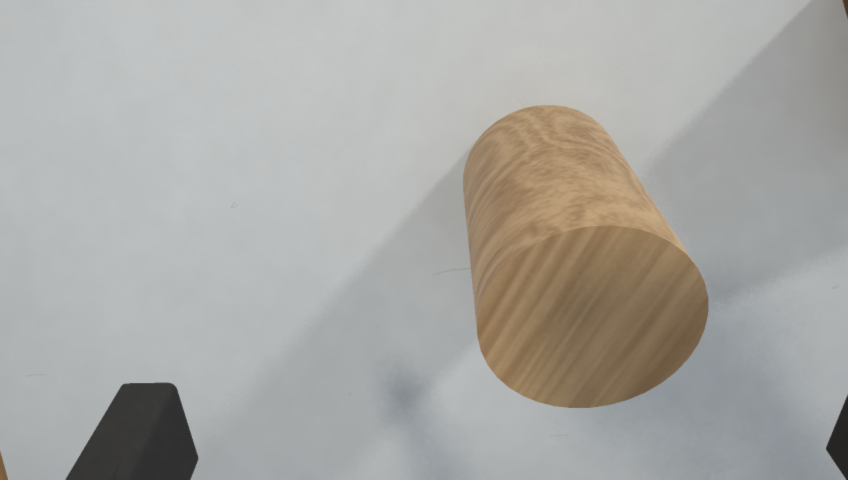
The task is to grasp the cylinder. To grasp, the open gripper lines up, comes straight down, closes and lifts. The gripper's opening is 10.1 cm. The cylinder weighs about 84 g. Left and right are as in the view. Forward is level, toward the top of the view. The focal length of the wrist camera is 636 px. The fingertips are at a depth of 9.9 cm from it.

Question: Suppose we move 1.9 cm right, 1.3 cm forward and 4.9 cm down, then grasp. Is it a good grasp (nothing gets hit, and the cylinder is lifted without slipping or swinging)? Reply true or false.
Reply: false

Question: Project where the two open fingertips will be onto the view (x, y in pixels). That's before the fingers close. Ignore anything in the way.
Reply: (341, 206) and (821, 193)

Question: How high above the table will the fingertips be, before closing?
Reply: 6.2 cm
